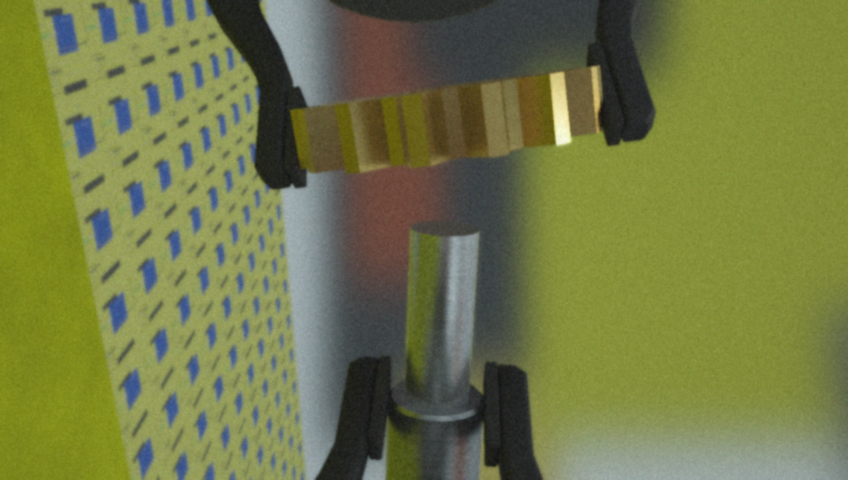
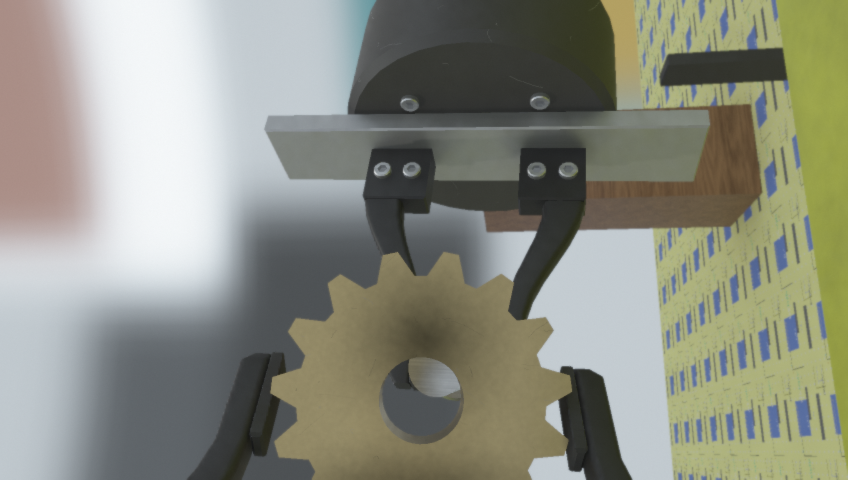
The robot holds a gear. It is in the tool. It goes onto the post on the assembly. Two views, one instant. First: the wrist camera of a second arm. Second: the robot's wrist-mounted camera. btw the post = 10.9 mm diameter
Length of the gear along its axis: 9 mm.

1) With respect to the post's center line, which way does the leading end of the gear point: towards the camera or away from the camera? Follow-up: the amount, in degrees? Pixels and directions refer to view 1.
Towards, 1 deg
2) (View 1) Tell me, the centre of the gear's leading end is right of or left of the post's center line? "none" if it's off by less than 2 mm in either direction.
none
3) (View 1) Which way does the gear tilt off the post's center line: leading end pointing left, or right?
Right
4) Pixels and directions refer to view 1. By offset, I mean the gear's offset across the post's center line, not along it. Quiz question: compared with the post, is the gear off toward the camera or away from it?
Away from it
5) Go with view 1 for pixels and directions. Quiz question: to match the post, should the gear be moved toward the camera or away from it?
Toward it
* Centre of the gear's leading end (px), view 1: (450, 145)
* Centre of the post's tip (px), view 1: (444, 228)
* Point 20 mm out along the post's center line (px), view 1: (451, 99)
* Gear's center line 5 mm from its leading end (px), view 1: (446, 114)
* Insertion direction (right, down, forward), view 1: [-0.04, 0.97, 0.24]
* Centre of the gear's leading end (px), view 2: (421, 395)
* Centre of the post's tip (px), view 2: (436, 367)
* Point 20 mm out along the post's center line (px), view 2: (416, 370)
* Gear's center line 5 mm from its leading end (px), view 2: (421, 398)
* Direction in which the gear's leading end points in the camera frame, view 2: [0.00, 0.14, 0.99]
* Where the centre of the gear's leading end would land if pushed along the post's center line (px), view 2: (433, 391)
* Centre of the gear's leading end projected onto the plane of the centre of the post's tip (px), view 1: (447, 222)
